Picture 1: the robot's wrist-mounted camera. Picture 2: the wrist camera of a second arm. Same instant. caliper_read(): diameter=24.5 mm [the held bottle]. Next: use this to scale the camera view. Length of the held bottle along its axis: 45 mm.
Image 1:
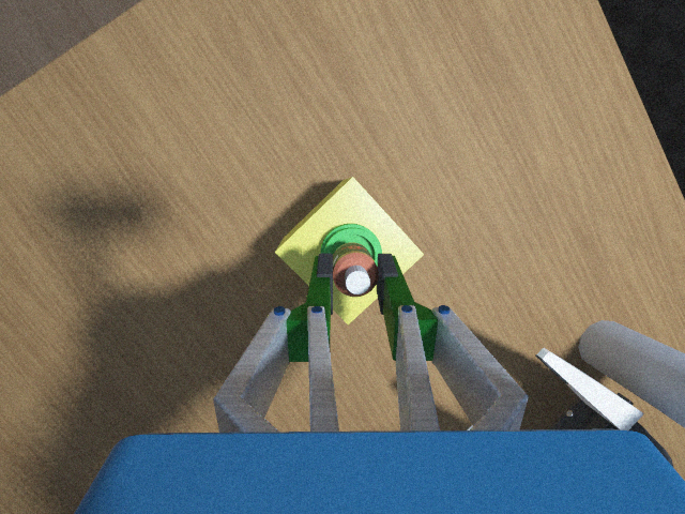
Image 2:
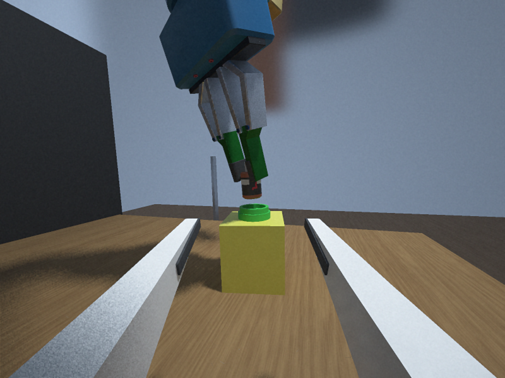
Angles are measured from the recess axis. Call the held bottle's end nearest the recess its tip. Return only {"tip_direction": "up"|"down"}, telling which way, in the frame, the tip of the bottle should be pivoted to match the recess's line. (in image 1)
{"tip_direction": "down"}
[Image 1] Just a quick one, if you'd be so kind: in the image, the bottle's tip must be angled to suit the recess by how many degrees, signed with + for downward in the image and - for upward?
+3°
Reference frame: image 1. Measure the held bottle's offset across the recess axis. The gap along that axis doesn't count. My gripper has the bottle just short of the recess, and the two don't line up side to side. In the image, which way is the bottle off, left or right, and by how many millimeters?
Left, 1.6 mm
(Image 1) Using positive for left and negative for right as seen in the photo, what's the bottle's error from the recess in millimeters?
+1.6 mm
